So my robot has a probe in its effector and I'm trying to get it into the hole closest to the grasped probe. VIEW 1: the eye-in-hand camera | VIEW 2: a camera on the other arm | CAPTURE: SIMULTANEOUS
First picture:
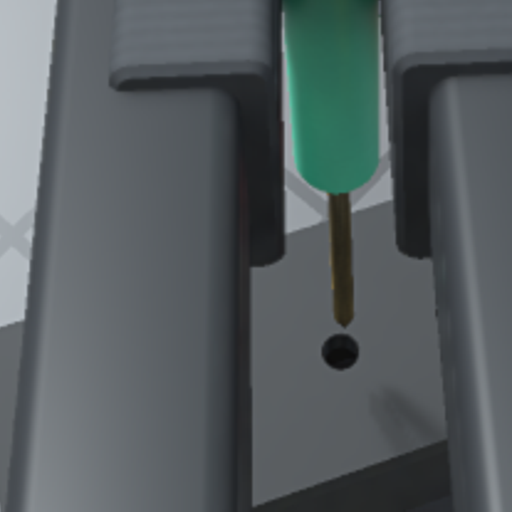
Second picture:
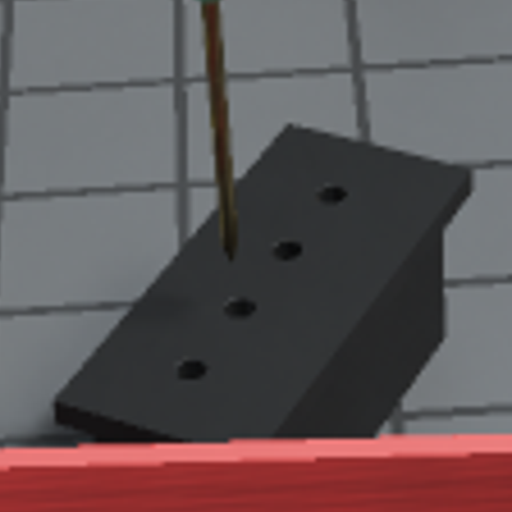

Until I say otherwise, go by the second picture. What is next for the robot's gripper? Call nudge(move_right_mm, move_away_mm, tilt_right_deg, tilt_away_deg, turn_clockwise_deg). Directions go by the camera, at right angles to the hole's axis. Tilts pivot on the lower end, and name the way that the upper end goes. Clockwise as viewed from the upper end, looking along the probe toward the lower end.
nudge(0.4, 0.1, 0, 0, 0)
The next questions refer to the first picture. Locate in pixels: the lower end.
(344, 326)
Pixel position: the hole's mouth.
(340, 351)
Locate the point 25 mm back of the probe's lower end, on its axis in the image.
(339, 203)
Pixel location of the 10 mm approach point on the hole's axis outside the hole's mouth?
(338, 307)
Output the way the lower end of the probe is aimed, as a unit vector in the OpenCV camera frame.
[0.01, 0.59, 0.80]
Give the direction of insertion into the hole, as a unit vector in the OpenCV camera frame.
[0.01, 0.59, 0.80]
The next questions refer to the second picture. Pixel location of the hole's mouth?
(239, 308)
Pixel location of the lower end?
(231, 262)
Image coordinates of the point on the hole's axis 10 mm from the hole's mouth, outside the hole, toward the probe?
(233, 231)
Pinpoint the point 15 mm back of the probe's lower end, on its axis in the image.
(221, 142)
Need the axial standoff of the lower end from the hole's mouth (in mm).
6 mm
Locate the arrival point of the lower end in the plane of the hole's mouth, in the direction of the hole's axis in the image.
(235, 309)
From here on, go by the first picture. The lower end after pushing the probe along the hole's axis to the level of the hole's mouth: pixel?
(345, 353)
